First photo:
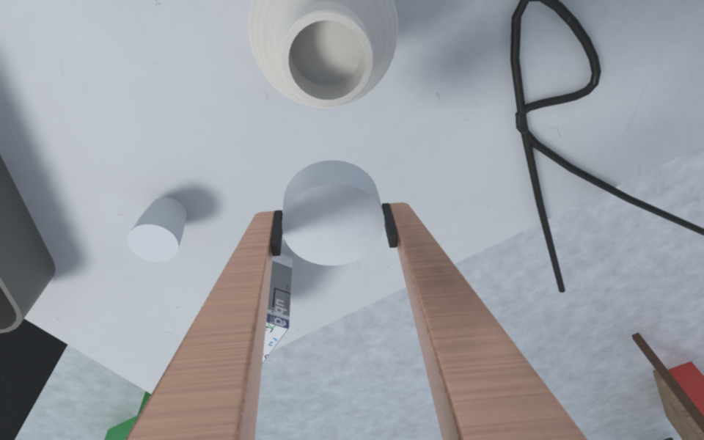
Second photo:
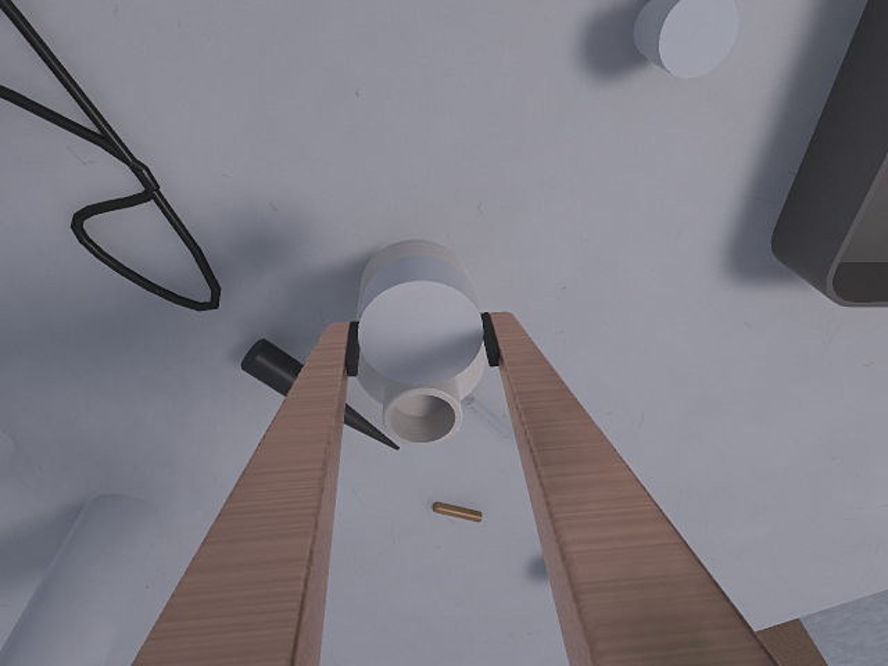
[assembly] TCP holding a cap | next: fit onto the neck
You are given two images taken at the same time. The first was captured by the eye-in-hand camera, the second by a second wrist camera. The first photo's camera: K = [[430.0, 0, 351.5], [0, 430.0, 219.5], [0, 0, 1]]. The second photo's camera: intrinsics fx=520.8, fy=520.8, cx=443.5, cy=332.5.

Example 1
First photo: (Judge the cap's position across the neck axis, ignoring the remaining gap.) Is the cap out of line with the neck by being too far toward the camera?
No

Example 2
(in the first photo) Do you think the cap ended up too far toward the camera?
No

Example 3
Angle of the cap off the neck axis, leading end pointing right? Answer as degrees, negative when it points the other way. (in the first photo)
0

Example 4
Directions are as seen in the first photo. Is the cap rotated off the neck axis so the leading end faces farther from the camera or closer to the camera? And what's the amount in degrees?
1 degree closer

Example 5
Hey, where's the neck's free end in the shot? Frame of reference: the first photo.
x=327, y=62

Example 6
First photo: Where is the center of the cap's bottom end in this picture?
x=331, y=201

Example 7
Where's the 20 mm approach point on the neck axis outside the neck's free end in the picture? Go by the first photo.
x=330, y=86

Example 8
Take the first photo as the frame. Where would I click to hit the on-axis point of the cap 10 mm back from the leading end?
x=333, y=219

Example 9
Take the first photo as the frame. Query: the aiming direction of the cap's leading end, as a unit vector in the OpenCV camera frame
[-0.09, -0.59, 0.80]

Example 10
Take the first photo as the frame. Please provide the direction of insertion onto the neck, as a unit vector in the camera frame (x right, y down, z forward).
[-0.08, -0.58, 0.81]

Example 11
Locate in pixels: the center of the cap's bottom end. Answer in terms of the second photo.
x=419, y=307

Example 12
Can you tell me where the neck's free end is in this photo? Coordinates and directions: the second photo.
x=422, y=419

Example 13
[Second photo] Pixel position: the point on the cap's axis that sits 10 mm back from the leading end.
x=420, y=327

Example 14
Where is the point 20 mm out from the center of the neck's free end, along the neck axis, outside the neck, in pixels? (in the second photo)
x=425, y=468

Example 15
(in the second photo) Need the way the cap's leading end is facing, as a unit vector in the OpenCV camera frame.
[-0.06, -0.55, 0.83]

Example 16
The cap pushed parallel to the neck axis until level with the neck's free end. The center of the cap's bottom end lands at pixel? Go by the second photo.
x=419, y=302

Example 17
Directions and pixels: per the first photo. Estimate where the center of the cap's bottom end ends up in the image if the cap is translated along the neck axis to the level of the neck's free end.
x=331, y=197
